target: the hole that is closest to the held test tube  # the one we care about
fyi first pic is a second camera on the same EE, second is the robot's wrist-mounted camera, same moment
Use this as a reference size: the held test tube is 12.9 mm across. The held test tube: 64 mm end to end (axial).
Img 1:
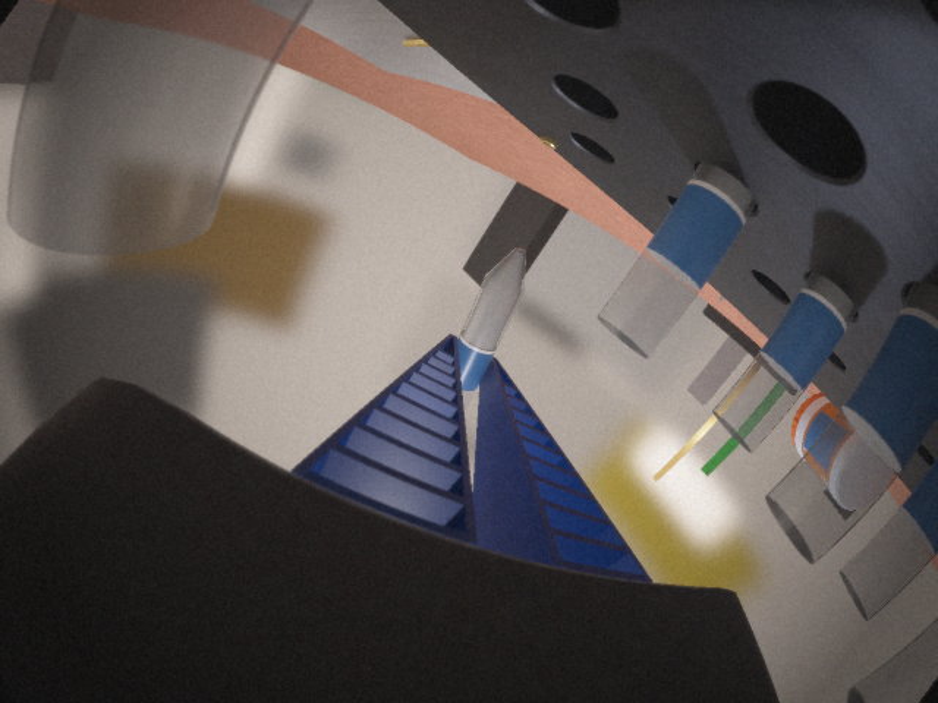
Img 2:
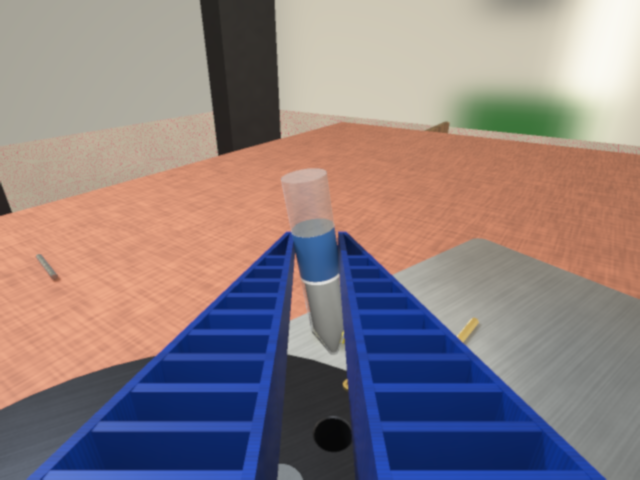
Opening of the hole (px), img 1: x=591, y=148
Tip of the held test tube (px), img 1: x=521, y=249
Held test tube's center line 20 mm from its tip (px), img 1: x=494, y=307
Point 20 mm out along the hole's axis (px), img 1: x=554, y=204
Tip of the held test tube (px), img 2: x=333, y=351
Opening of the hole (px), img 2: x=333, y=433
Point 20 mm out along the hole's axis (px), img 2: x=333, y=395
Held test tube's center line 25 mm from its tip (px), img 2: x=323, y=292
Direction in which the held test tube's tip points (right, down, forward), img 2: [0.15, 0.89, 0.43]
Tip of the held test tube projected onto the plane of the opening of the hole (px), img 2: x=332, y=422
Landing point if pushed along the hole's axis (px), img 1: x=587, y=149

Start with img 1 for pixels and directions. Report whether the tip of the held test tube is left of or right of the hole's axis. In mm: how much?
0.9 mm left

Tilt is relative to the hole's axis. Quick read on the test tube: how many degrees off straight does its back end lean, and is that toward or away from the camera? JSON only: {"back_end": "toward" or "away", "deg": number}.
{"back_end": "away", "deg": 2.2}

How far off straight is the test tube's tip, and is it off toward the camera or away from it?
2.2°, toward the camera

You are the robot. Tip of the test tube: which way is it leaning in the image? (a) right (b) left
b

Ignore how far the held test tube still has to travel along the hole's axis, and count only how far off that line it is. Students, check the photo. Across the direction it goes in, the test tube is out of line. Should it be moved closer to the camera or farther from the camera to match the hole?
Closer

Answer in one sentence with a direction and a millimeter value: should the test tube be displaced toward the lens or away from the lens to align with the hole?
It should be displaced 4.4 mm toward the lens.
